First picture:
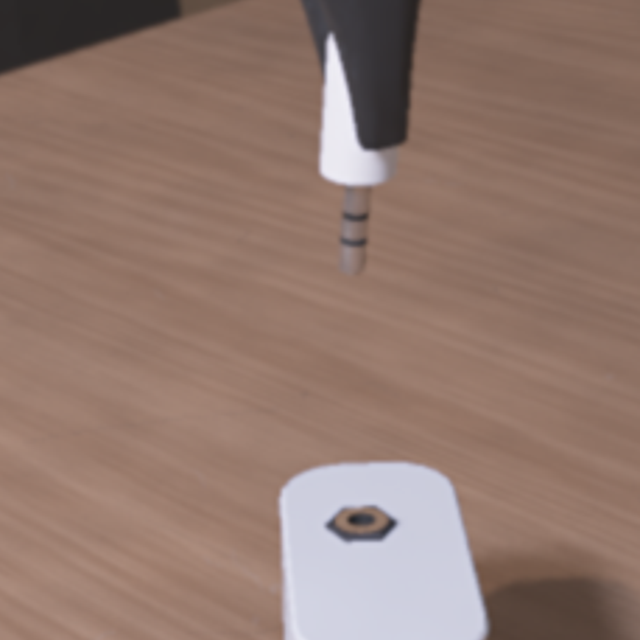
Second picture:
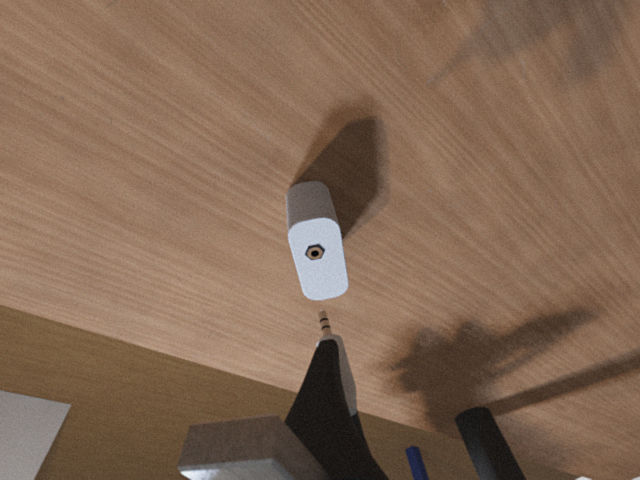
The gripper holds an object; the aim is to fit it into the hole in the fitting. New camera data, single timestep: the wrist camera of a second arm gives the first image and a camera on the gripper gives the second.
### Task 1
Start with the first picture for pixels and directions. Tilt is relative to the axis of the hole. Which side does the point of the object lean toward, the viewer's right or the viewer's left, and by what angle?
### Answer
The viewer's left, 4°
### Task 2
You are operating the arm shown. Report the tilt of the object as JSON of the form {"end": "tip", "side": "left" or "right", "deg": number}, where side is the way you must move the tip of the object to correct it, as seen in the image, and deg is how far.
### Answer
{"end": "tip", "side": "right", "deg": 4}
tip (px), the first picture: [351, 271]
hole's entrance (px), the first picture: [361, 519]
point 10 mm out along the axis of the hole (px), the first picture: [361, 456]
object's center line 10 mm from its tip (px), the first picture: [356, 199]
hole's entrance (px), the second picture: [314, 253]
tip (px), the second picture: [321, 312]
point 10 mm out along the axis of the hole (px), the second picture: [317, 266]
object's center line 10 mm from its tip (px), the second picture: [327, 333]
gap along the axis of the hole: 37.3 mm
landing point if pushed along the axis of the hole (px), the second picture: [312, 253]
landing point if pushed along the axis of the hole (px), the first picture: [352, 520]
